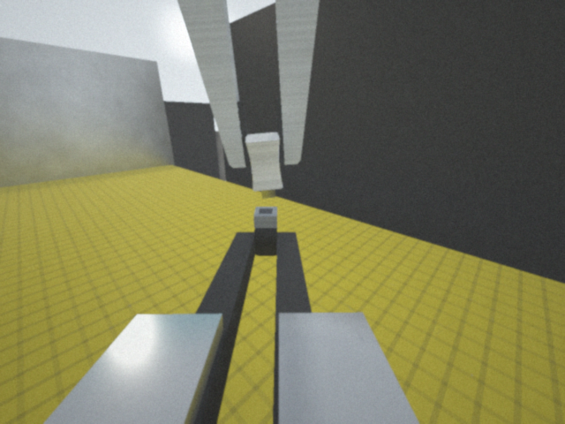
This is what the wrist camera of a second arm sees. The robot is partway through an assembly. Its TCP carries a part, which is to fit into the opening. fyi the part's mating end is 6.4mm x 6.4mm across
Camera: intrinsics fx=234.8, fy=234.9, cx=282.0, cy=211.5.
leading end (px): (268,194)
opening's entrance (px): (265,210)
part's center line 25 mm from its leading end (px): (263,144)
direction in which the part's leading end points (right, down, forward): [0.06, 0.81, 0.59]
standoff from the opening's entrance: 8.8 mm
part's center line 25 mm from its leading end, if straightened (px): (267,141)
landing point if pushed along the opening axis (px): (269,211)
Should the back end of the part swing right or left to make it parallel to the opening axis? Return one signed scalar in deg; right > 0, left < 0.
+4
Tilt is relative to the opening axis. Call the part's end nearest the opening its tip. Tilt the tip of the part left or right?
Left
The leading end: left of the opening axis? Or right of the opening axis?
right
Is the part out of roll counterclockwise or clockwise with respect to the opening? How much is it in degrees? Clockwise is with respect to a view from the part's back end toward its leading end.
Can't tell exactly from this view: somewhere between 22° clockwise and 13° counterclockwise. I'd look again from closer, or from another side.
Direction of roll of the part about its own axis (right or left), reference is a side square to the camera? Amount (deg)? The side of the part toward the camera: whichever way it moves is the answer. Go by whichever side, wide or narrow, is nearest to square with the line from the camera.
Can't tell exactly from this view: somewhere between 12° left and 23° right. I'd look again from closer, or from another side.
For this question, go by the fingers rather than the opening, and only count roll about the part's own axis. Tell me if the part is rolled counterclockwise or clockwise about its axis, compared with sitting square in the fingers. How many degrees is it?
Unclear from this view: probably between 15° clockwise and 21° counterclockwise. I'd look again from closer, or from another side.
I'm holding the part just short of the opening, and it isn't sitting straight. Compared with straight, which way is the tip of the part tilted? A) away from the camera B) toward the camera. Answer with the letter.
A
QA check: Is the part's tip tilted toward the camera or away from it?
The tip is tilted 12° away from the camera.
